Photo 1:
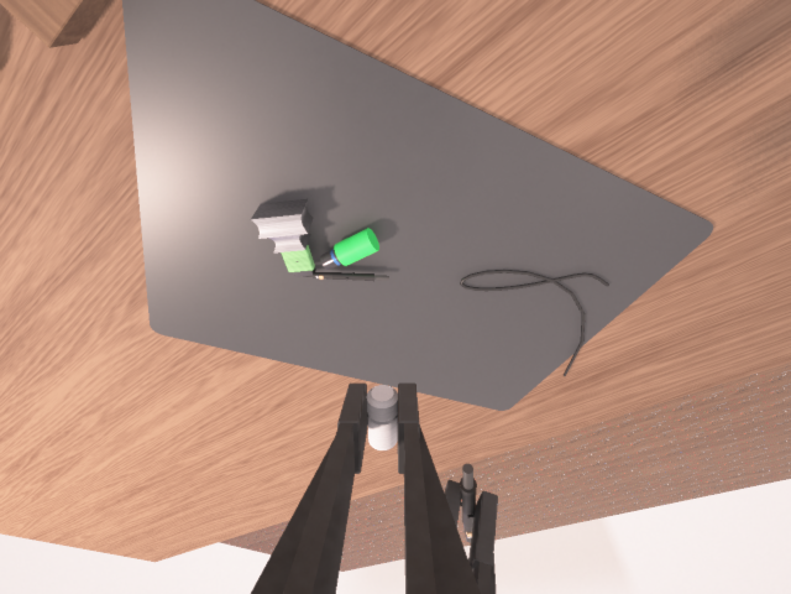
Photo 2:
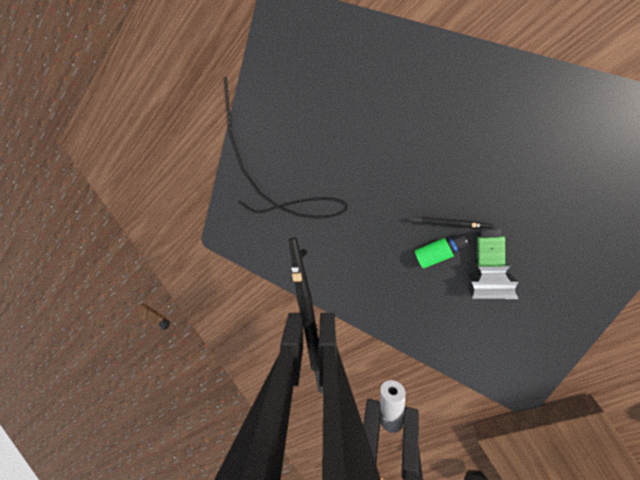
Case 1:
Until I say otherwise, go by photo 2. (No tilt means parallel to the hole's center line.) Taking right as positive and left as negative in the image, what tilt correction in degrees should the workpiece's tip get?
-6°

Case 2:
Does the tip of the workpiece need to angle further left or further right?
Further left

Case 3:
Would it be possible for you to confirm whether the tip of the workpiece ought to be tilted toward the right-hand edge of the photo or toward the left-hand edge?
It ought to be tilted toward the left-hand edge.

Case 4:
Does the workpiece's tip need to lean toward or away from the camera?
It needs to lean away from the camera.

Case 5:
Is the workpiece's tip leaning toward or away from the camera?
It's leaning toward the camera.

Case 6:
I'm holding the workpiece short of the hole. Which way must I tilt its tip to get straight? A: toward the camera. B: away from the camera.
B

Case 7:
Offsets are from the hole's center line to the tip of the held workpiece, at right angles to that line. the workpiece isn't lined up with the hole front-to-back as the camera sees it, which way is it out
forward, toward the camera

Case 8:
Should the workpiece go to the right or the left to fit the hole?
It should go to the right.

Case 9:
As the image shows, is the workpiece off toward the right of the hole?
No
